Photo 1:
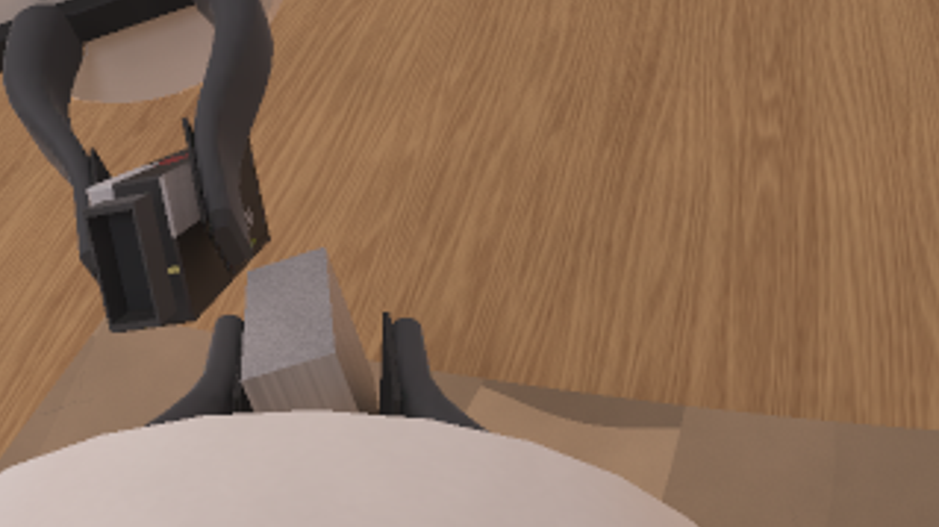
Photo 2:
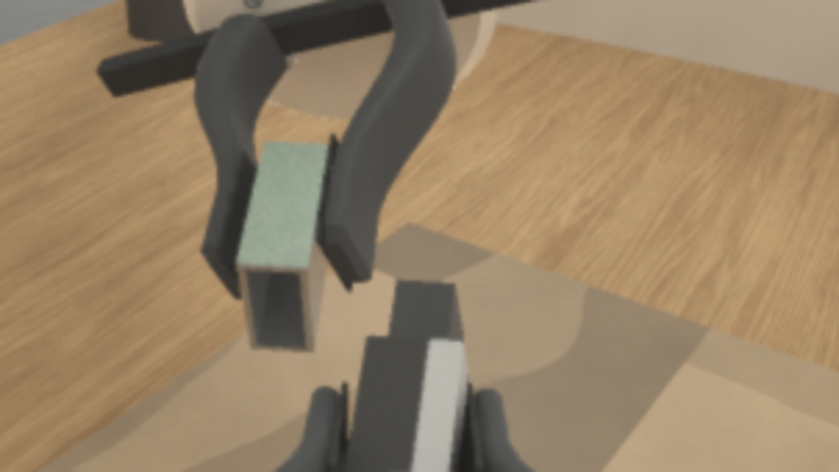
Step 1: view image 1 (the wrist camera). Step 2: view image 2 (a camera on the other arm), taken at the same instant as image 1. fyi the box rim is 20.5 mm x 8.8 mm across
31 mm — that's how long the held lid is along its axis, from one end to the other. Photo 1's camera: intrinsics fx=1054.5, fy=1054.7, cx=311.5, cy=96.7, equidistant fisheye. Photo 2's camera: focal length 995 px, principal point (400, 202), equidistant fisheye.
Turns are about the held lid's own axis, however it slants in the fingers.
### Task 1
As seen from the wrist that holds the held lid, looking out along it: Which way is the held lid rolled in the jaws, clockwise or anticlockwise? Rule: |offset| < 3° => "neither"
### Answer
Anticlockwise
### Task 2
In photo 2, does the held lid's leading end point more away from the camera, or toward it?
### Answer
Toward
